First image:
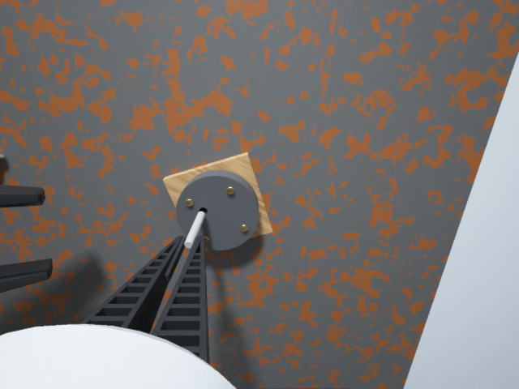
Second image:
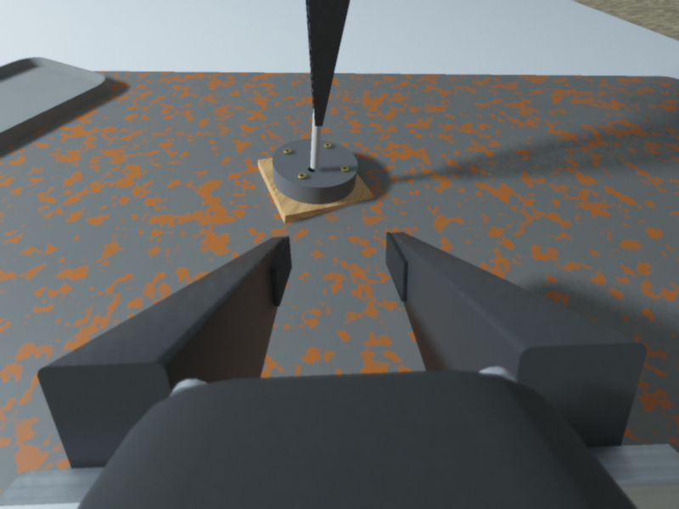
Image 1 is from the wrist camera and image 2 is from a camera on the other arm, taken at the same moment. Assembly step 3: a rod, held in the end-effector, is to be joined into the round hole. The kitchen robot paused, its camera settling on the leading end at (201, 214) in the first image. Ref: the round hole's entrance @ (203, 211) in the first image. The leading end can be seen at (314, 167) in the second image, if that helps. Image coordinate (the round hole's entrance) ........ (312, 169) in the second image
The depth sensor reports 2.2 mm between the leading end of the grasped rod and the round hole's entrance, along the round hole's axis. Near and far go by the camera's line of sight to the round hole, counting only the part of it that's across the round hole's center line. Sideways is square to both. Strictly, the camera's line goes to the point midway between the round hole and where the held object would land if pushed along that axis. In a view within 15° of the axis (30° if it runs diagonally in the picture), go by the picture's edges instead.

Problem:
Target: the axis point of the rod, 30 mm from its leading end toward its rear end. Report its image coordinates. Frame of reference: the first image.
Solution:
(192, 236)
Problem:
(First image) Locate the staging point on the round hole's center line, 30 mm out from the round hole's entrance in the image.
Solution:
(194, 232)
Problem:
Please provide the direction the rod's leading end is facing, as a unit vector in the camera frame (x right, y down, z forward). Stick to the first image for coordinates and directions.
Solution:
[0.00, -0.37, 0.93]
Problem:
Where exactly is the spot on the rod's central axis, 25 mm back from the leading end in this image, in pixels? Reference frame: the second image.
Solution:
(316, 131)
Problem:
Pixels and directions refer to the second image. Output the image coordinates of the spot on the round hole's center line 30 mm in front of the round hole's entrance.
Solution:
(314, 126)
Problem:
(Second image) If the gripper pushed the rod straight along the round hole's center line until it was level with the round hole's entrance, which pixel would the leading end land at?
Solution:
(314, 170)
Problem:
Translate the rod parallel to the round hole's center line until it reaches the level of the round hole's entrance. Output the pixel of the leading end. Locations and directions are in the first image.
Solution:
(202, 213)
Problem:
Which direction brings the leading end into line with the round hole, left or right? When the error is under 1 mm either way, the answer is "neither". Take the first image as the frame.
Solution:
neither
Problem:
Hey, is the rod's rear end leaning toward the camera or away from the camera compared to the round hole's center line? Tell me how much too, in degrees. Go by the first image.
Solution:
0.0°
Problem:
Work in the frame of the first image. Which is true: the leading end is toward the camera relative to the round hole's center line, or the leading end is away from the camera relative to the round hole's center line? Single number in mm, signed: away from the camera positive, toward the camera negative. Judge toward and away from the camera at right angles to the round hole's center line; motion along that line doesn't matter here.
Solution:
2
